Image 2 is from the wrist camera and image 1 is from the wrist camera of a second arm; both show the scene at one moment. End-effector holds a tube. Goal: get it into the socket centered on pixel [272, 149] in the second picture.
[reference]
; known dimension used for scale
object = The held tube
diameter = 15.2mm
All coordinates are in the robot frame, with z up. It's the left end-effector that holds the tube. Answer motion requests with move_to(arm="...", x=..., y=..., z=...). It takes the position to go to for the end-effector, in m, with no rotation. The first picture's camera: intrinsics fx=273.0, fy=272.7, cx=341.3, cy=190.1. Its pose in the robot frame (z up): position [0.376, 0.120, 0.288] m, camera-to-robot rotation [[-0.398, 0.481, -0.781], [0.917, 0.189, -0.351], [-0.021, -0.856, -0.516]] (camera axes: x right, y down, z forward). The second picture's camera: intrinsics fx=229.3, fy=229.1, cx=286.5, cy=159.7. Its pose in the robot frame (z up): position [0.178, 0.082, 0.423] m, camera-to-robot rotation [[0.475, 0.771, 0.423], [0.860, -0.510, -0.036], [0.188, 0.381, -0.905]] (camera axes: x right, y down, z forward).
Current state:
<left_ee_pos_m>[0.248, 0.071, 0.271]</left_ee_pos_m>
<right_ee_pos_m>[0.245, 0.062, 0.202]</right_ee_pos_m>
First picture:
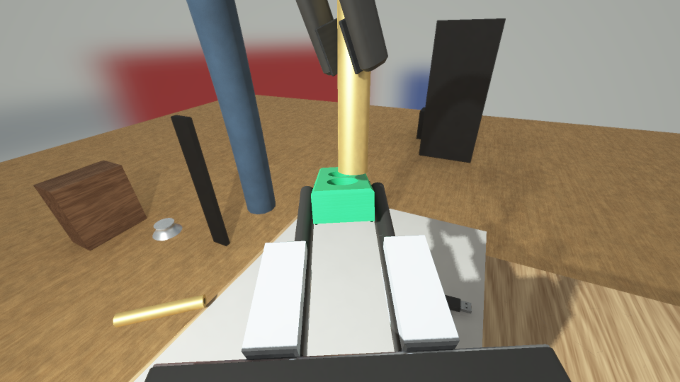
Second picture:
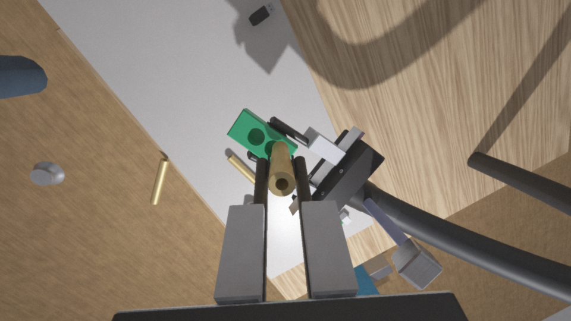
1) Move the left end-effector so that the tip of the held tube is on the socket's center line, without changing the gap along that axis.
move_to(arm="left", x=0.246, y=0.064, z=0.269)

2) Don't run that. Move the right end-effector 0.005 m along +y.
move_to(arm="right", x=0.245, y=0.067, z=0.202)
